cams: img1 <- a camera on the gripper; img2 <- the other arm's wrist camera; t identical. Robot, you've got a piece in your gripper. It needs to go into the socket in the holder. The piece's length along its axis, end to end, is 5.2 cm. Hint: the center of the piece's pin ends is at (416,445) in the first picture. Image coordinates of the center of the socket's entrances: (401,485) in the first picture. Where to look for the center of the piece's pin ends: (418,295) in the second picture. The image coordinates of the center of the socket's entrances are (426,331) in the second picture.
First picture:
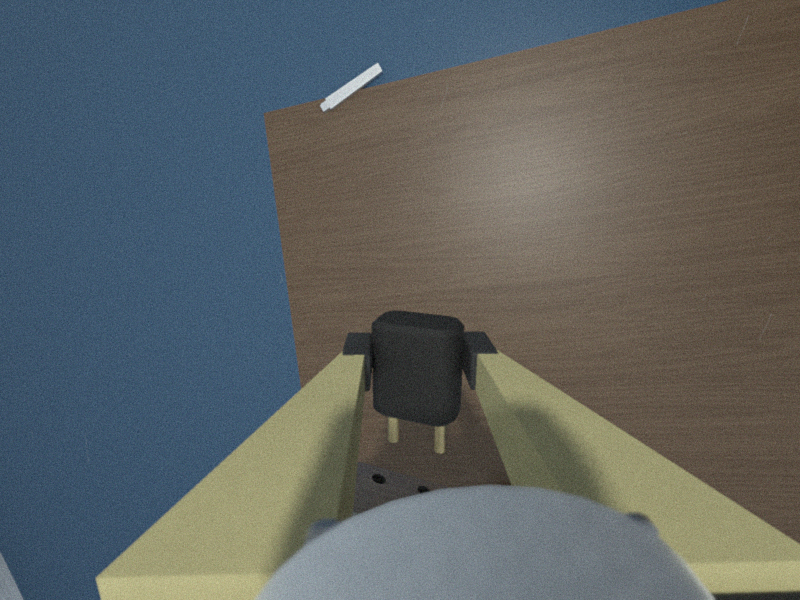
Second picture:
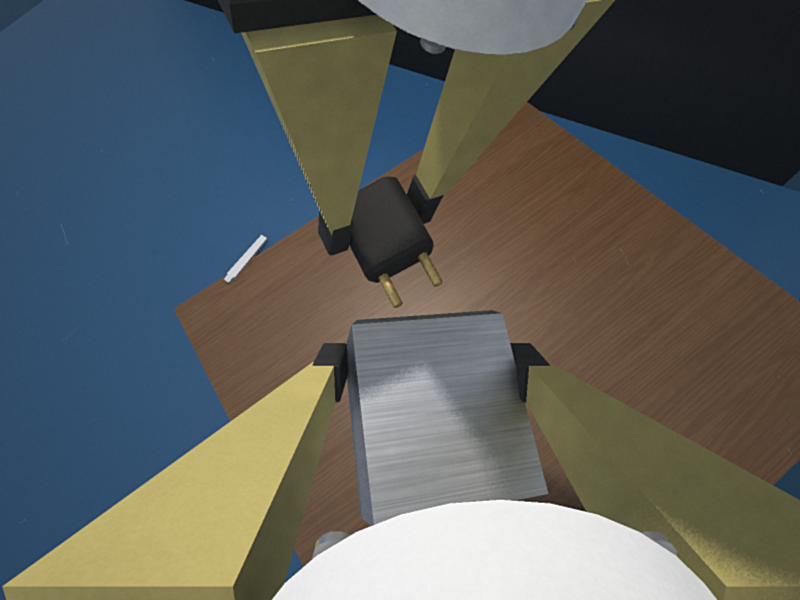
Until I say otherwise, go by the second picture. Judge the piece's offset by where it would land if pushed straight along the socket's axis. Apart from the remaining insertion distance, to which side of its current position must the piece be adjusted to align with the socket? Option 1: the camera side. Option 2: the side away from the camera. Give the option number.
1
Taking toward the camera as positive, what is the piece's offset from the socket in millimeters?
-2.5 mm
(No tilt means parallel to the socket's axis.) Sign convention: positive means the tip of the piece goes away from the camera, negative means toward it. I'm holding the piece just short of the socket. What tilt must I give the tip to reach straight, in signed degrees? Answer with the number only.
-7
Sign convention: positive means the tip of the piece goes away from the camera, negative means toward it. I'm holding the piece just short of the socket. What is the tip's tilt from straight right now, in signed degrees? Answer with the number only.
7
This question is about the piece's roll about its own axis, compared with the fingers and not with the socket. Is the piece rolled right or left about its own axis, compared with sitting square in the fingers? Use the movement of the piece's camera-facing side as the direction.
Left
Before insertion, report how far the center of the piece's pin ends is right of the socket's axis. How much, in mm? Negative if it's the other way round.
-0.6
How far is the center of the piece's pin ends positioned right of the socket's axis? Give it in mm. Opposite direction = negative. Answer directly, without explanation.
-0.6
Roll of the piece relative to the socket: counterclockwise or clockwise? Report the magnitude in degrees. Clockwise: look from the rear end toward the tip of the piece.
22 degrees clockwise
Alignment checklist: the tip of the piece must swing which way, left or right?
left
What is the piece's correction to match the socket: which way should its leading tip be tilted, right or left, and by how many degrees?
Left, 18 degrees
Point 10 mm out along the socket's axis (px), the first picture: (410,464)
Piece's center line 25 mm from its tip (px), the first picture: (416,387)
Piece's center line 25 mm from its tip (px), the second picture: (392,246)
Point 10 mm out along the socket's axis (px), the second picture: (422,308)
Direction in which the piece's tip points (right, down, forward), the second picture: [0.45, 0.86, -0.25]
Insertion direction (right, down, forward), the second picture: [0.15, 0.92, -0.36]
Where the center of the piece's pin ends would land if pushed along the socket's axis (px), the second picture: (425,333)
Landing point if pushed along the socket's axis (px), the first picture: (402,480)
